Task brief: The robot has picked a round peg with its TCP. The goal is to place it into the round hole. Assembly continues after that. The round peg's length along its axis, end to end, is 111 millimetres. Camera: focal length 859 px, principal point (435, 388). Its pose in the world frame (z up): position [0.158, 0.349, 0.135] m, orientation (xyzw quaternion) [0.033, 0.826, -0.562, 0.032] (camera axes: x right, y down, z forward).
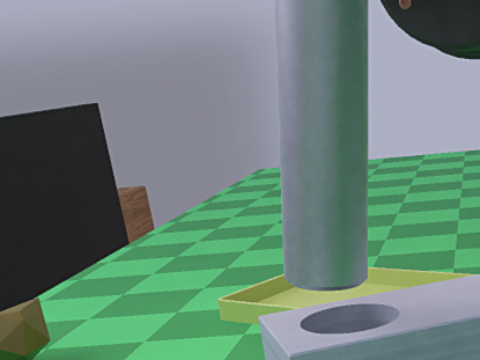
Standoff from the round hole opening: 11.2 mm
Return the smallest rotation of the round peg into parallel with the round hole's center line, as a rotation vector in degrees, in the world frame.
[0, 7, 0]
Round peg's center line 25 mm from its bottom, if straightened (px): (312, 186)
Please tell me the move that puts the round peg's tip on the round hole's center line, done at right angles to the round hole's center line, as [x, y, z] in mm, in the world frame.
[-4.7, -2.0, 0.0]
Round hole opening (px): (349, 318)
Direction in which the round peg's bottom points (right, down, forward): [-0.03, 0.93, 0.36]
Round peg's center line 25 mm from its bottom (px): (324, 185)
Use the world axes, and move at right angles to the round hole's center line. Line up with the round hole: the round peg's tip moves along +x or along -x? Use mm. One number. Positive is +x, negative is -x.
-4.7
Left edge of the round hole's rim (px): (299, 324)
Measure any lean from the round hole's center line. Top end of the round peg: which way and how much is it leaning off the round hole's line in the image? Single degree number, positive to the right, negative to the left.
6.9°
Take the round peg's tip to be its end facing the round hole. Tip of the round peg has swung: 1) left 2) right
1
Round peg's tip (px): (326, 281)
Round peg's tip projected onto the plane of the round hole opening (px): (331, 321)
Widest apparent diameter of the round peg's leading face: 72 px
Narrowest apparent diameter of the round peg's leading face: 18 px
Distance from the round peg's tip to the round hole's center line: 5.1 mm
